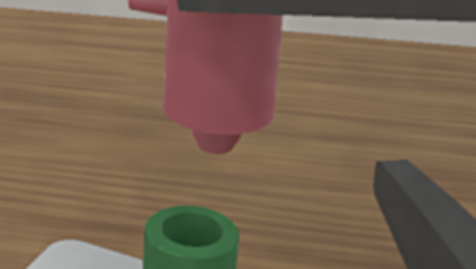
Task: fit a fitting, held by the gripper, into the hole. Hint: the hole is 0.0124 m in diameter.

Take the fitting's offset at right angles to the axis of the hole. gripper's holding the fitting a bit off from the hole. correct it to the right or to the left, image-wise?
to the left
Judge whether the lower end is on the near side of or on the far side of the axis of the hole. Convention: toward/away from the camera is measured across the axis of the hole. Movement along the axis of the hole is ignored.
Far side
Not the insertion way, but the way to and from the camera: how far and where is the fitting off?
23.3 mm too far from the camera
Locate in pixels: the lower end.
[215, 145]
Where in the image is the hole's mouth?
[192, 229]
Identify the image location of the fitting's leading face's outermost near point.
[214, 154]
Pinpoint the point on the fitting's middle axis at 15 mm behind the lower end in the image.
[219, 83]
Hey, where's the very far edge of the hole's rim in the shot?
[193, 213]
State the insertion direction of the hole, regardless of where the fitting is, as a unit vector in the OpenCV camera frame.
[-0.03, 0.94, 0.35]
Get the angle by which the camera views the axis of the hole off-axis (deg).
58
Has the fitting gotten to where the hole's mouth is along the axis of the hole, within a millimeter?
No
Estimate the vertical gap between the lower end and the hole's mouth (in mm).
6.9
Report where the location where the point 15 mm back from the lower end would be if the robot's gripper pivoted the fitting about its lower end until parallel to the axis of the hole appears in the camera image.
[220, 83]
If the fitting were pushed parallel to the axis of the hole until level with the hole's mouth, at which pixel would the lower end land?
[213, 173]
